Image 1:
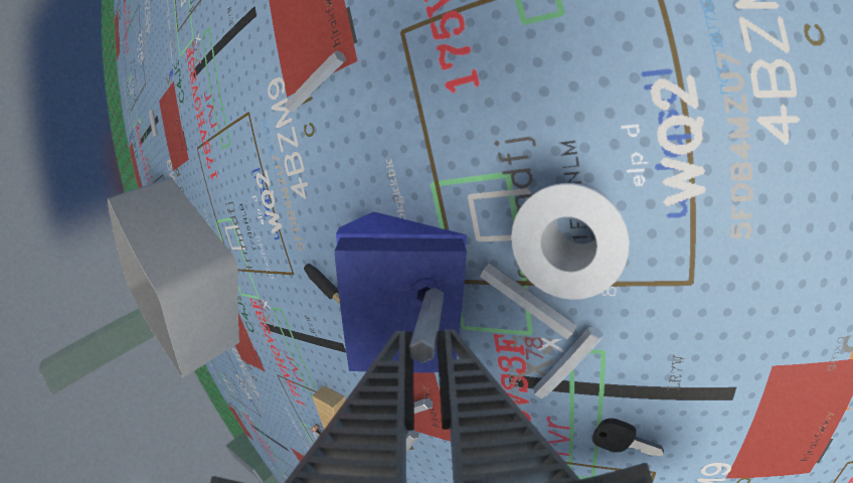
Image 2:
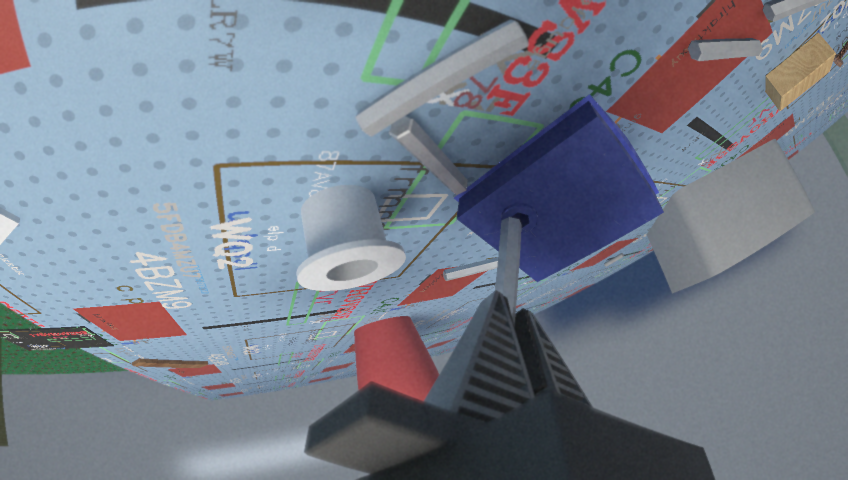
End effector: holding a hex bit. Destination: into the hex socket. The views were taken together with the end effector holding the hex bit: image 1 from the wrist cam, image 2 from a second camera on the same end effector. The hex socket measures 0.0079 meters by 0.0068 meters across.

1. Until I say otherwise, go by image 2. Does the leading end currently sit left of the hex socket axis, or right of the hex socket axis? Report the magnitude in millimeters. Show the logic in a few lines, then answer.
Leading end at (511, 222), hex socket at (519, 220)
Gap along the axis ≈ 2.5 mm
Pushed straight in, it lands at (511, 217)
Its miss has a component of 8.0 px left
Scale that way ≈ 2.77 px/mm
Offset = 8.0 / 2.77 = 2.9 mm
So: left, 2.9 mm
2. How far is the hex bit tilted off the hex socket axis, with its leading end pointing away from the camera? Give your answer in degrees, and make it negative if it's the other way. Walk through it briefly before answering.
If it were straight, the hex bit would be seen about 42° from end-on
It's seen about 56° from end-on
Its back end leans 56 - 42 = 14° away from the camera, so its leading end points towards the camera
So: -14
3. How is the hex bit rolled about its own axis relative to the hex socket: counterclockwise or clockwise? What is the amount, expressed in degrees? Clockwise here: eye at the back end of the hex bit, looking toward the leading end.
counterclockwise, 3 degrees
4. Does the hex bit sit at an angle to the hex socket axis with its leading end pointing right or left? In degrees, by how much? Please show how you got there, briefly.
Leading end at (511, 222)
20 mm back along its center line: (507, 273)
If it were straight, that would be at (512, 265)
The difference has a component of 5.0 px left
At about 3.12 px/mm, that's 5.0 / 3.12 = 1.6 mm
Its back end leans asin(1.6 / 20) = 5° that way, so its leading end points right
So: right, 5 degrees
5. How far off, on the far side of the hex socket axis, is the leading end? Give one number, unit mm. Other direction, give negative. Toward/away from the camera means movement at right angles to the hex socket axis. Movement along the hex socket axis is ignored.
-1.7
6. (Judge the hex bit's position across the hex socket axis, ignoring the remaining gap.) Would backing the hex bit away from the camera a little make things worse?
No
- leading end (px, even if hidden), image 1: (434, 296)
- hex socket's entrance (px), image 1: (426, 295)
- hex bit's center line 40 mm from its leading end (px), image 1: (423, 346)
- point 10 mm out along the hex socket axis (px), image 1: (426, 310)
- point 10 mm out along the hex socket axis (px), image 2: (520, 240)
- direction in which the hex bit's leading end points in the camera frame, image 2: [0.18, -0.86, 0.48]
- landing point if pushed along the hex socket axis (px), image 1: (434, 292)
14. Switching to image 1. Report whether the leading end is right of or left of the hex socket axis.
right
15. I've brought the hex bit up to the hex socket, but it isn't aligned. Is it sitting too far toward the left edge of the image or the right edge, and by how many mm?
The right edge, 3.2 mm
